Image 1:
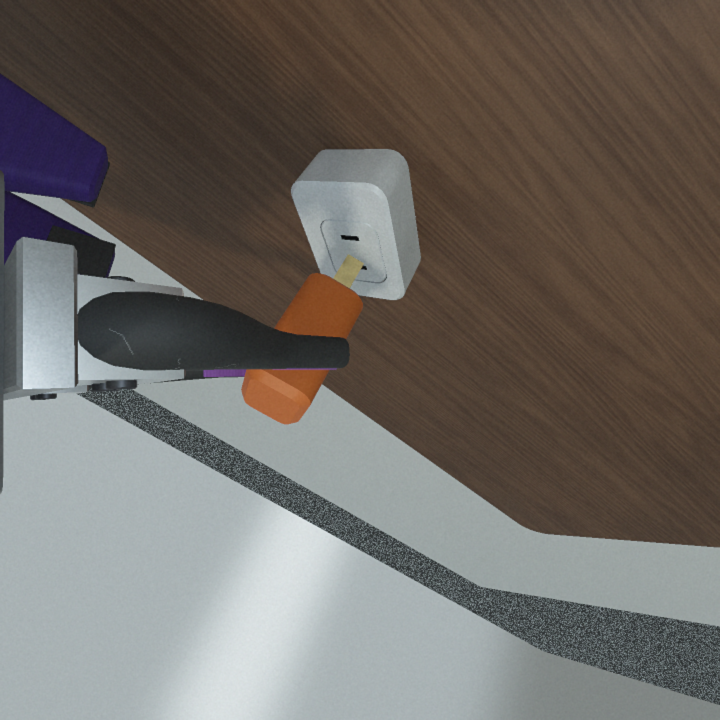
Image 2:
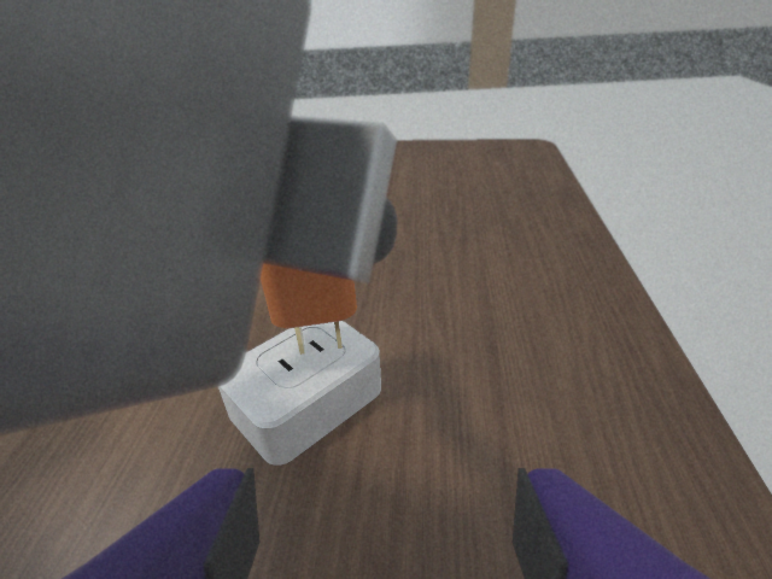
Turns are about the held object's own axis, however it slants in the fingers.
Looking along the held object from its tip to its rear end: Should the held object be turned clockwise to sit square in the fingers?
No
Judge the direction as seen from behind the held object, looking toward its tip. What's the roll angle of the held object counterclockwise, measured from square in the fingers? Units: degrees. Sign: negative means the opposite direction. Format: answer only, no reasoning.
29.9
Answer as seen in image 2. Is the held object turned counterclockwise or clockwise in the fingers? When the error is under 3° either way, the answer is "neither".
Counterclockwise
